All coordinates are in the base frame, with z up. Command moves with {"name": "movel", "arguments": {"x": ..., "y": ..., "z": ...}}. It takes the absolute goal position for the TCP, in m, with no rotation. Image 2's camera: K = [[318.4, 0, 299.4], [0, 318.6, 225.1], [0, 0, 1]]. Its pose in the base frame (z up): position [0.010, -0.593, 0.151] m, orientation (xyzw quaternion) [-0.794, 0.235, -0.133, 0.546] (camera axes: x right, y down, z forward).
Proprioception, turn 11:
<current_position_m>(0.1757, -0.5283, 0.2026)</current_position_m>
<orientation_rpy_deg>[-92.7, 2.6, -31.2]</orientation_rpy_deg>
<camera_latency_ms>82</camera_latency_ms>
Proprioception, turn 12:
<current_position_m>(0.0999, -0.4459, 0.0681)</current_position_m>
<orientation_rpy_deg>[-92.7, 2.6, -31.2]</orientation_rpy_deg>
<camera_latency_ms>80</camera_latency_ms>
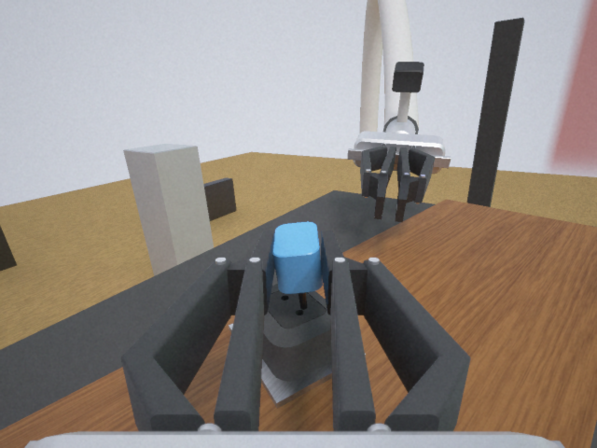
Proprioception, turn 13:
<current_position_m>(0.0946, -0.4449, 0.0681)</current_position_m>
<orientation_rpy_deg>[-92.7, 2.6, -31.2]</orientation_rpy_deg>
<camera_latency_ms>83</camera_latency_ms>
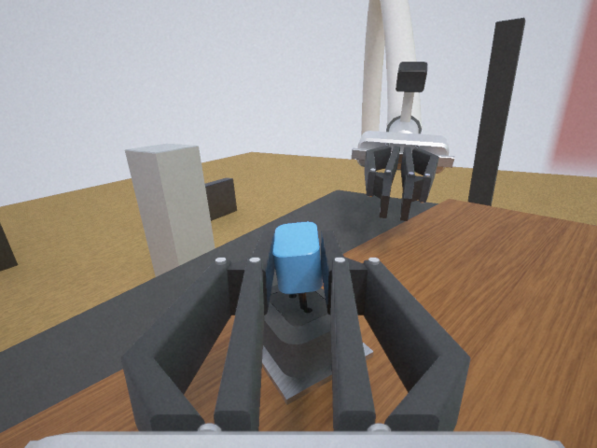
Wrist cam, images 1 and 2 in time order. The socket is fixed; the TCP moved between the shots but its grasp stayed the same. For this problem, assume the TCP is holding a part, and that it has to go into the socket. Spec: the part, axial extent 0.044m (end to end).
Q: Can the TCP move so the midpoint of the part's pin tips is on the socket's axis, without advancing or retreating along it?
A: {"name": "movel", "arguments": {"x": 0.0935, "y": -0.4417, "z": 0.0681}}
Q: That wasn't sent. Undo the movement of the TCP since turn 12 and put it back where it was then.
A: {"name": "movel", "arguments": {"x": 0.0999, "y": -0.4459, "z": 0.0681}}
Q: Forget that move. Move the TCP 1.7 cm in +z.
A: {"name": "movel", "arguments": {"x": 0.0946, "y": -0.4449, "z": 0.0851}}
